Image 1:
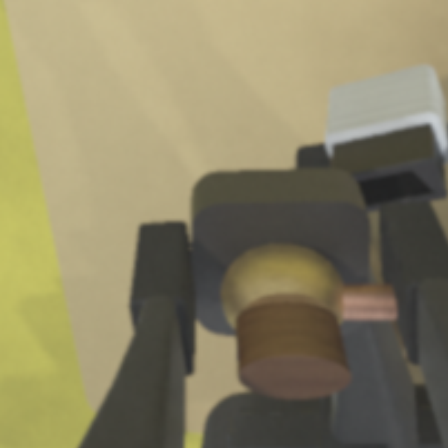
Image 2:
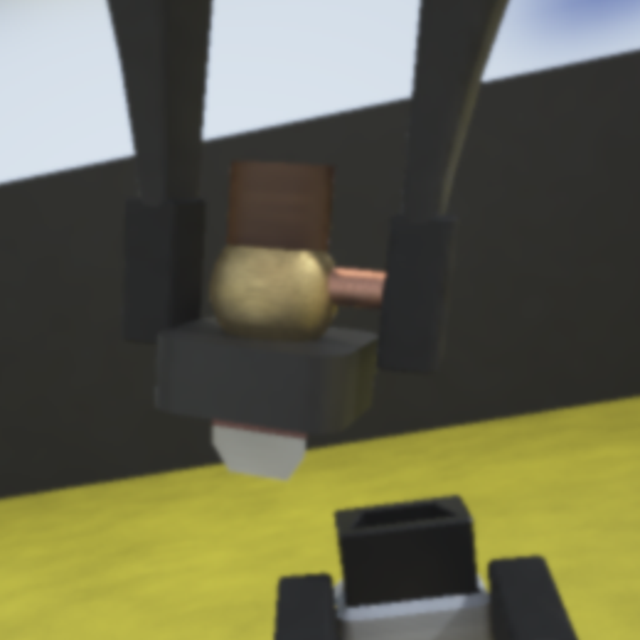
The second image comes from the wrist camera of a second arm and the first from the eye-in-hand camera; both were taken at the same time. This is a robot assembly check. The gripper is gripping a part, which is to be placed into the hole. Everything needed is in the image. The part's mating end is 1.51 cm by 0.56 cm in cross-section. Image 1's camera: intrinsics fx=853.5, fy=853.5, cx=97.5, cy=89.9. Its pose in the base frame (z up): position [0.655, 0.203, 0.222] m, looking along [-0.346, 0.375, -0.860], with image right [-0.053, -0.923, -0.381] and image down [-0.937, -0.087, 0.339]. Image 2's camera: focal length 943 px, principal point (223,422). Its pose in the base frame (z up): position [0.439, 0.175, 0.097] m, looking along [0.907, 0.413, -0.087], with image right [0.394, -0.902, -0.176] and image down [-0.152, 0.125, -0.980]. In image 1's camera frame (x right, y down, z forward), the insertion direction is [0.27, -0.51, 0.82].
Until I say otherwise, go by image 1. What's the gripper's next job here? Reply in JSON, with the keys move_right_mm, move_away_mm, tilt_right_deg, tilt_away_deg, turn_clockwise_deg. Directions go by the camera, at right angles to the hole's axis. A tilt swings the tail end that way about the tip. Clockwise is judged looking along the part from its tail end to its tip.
{"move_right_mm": 21.5, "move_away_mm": -0.9, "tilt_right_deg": -10, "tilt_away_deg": 7, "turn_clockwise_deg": -20}
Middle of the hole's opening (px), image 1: (387,189)
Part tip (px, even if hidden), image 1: (270,202)
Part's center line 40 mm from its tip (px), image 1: (289,342)
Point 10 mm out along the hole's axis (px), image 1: (388,222)
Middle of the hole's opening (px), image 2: (400,513)
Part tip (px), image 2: (261,472)
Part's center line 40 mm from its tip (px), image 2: (279,215)
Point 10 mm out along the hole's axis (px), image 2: (394,452)
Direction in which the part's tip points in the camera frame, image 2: [-0.05, 0.97, 0.25]
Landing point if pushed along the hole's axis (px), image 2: (267,512)
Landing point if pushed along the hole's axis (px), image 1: (273,181)
